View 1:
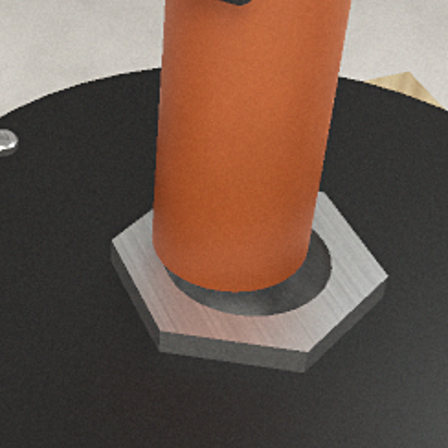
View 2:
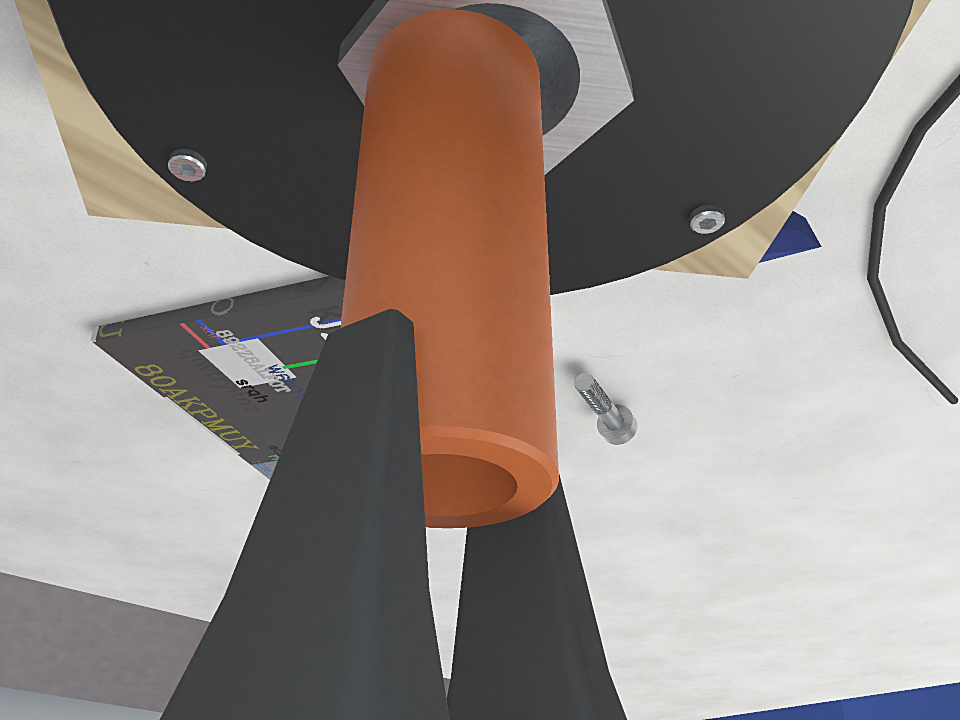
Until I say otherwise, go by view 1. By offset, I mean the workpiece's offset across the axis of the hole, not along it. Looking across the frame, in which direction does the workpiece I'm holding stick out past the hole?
To the left.

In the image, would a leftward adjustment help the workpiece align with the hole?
No

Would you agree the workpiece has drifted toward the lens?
No

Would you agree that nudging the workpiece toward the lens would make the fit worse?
No
